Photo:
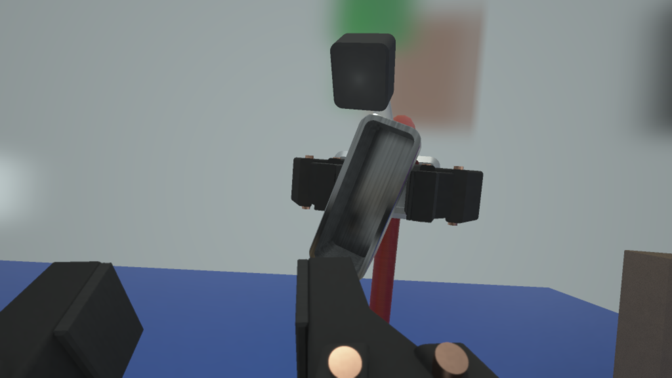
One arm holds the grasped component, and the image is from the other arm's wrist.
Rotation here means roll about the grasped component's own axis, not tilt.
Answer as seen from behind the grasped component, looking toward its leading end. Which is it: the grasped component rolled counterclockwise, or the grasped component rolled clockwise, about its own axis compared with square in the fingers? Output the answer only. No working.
counterclockwise
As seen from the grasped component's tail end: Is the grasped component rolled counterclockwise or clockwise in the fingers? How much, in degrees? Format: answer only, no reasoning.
counterclockwise, 18°
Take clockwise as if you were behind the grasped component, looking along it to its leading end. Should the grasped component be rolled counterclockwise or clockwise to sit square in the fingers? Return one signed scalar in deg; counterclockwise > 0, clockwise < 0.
-18
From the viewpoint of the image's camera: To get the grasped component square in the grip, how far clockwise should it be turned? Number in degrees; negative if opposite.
-18
